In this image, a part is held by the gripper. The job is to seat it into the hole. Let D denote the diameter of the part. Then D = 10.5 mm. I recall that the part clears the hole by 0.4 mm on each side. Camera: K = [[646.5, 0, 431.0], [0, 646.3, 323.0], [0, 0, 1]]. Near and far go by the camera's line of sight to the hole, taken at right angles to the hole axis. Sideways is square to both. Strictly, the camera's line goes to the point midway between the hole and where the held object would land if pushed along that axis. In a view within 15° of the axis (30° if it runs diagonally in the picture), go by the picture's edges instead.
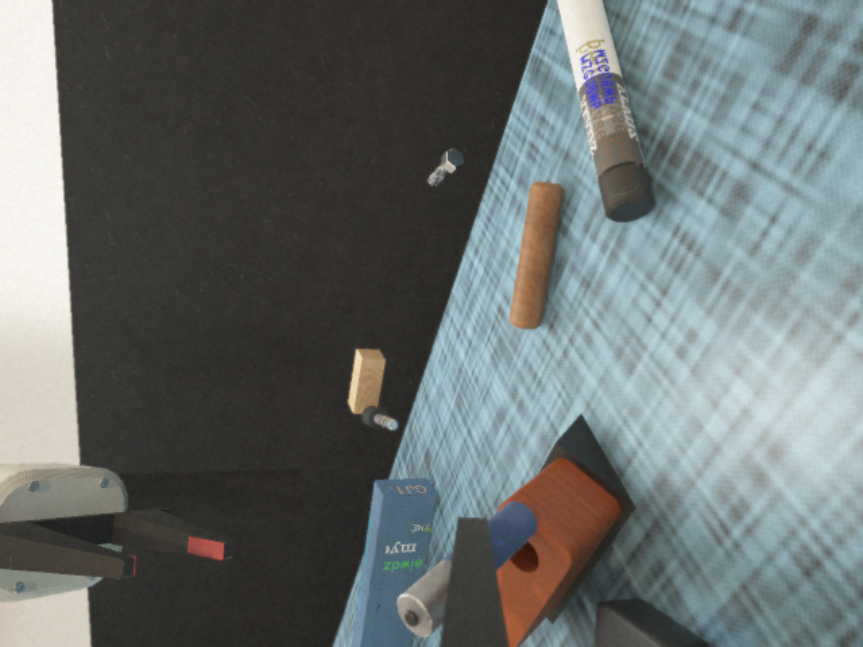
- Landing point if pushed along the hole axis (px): (521, 518)
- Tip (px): (521, 518)

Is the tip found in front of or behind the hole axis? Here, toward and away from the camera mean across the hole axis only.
In front

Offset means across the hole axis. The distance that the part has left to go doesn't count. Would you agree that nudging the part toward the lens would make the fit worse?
Yes

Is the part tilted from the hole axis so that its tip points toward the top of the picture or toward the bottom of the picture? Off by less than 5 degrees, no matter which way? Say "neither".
neither
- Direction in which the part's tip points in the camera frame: [0.64, -0.28, 0.71]
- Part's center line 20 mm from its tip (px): (477, 558)
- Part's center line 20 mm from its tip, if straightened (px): (475, 557)
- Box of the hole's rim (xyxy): [504, 535, 539, 572]
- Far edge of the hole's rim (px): (511, 562)

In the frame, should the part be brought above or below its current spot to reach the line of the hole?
Below

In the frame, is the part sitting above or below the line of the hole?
Above
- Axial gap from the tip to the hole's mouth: 0.3 mm
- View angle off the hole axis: 50 degrees
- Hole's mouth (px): (521, 553)
